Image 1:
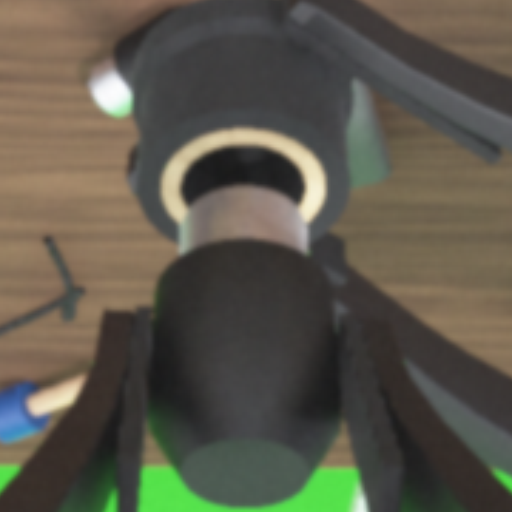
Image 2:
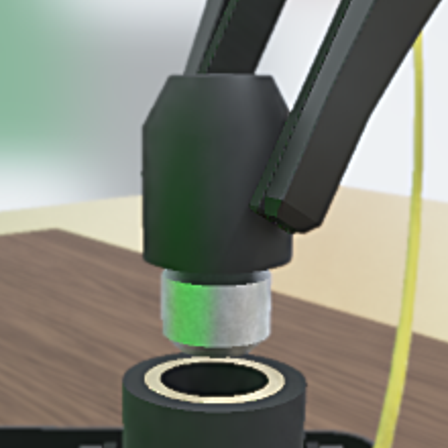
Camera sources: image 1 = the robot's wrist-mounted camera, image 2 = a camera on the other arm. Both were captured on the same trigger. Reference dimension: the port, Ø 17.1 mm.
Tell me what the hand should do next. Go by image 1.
It's lined up and straight, so push it straight in.
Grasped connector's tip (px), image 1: x=243, y=216
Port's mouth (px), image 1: x=243, y=189
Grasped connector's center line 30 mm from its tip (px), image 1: x=244, y=404
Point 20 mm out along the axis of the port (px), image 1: x=244, y=303
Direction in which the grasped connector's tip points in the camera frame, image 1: [0.03, -0.74, 0.68]
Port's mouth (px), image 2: x=214, y=378
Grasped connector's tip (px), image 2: x=215, y=346
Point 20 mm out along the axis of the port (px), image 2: x=216, y=252
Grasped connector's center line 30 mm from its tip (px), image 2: x=219, y=146
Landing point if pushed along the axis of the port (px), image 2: x=214, y=378
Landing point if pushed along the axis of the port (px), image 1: x=243, y=188
